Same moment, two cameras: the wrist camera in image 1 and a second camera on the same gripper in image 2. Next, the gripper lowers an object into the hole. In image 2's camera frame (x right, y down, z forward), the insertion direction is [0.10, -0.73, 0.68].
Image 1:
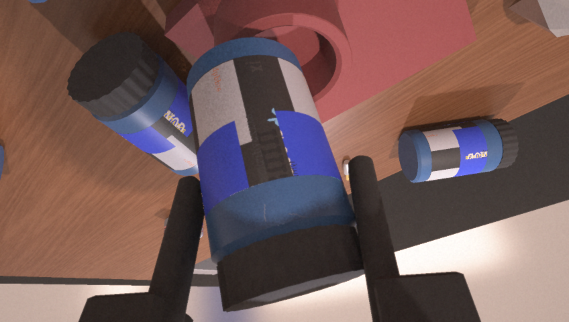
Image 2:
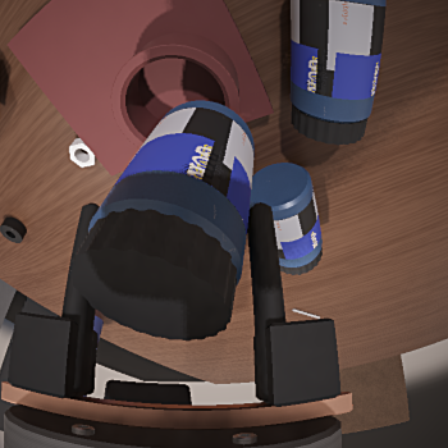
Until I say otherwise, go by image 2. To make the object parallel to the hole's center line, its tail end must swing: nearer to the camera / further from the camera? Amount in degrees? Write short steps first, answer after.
If it were straight, the object would be seen about 33° from end-on
It's seen about 30° from end-on
Its tail end leans 33 - 30 = 3° nearer to the camera, so its leading end points further from the camera
Answer: 3° further
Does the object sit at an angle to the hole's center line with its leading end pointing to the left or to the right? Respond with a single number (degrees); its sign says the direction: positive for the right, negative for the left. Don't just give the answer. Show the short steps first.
Leading end at (204, 145)
50 mm back along its center line: (175, 221)
If it were straight, that would be at (192, 230)
The difference has a component of 18.3 px to the left
At about 3.12 px/mm, that's 18.3 / 3.12 = 5.9 mm
Its tail end leans asin(5.9 / 50) = 7° that way, so its leading end points to the right
Answer: 7
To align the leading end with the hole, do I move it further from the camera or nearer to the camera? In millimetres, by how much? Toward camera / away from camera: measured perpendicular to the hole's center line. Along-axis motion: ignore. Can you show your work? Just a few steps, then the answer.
Image 2: leading end at (204, 145), hole at (173, 108)
Image 1: leading end at (244, 80), hole at (284, 75)
Let g be the gap along the axis, d the offset away from image 2's camera, and s the offset to the right in image 2
s ≈ 17.9 mm
In image 2 it looks 10.9 mm out along the axis: 0.46 g + 0.88 d - 0.13 s = 10.9
In image 1 it looks -1.1 mm out along the axis: 0.71 g - 0.69 d - 0.12 s = -1.1
Solving: g = 10.7 mm, d = 9.5 mm
Answer: 9.5 mm nearer
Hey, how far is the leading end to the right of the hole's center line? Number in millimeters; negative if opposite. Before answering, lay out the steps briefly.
Leading end at (204, 145), hole at (173, 108)
Gap along the axis ≈ 10.8 mm
Pushed straight in, it lands at (206, 133)
Its miss has a component of 38.2 px to the right
Scale that way ≈ 2.13 px/mm
Offset = 38.2 / 2.13 = 17.9 mm
Answer: 17.9
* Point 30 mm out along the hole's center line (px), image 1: (294, 129)
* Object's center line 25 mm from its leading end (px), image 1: (257, 131)
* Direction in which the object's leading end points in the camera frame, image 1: [-0.25, -0.86, 0.44]
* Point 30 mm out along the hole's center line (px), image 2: (160, 142)
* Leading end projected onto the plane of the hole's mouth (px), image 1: (242, 61)
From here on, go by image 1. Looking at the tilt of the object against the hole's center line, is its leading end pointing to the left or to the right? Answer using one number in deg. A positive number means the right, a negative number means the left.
-6
